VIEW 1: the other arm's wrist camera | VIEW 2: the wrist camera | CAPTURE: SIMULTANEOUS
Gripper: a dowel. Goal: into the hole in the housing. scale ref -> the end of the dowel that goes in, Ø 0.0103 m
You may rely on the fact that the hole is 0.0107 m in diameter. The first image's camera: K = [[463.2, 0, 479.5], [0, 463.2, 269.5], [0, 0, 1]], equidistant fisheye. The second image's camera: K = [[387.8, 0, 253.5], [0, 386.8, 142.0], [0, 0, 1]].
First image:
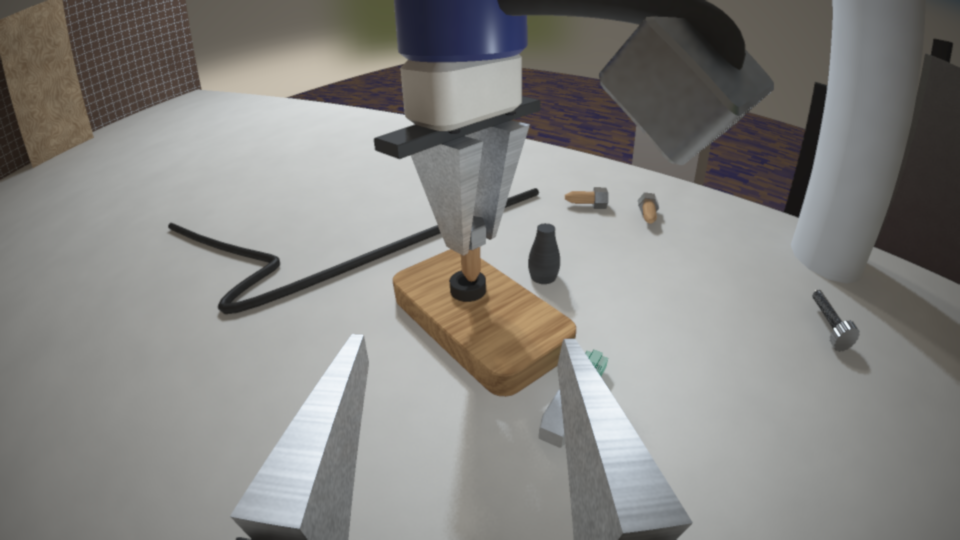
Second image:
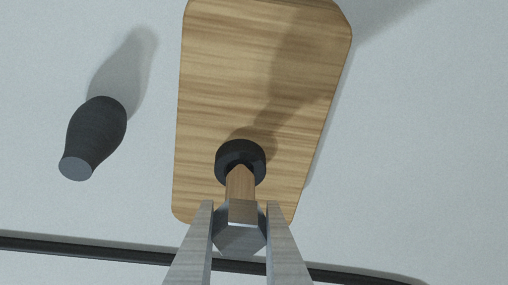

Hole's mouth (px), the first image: (467, 279)
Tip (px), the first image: (471, 278)
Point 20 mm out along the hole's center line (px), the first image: (465, 248)
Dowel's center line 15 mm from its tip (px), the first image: (470, 255)
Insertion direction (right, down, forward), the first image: [0.03, 0.82, 0.58]
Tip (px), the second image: (240, 168)
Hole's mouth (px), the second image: (240, 171)
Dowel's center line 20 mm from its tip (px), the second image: (239, 207)
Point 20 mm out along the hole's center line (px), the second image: (239, 210)
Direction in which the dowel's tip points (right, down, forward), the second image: [-0.01, -0.59, 0.80]
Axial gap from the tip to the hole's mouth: 2.1 mm
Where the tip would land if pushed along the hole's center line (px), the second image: (240, 164)
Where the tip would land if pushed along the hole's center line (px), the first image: (471, 282)

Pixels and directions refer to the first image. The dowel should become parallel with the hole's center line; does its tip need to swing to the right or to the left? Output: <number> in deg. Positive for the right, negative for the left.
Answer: 0

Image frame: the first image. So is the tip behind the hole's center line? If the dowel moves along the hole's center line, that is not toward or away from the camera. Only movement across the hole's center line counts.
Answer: No

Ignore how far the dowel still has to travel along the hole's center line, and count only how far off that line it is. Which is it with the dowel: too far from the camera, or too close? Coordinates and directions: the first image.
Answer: Too close to the camera, 2.7 mm.
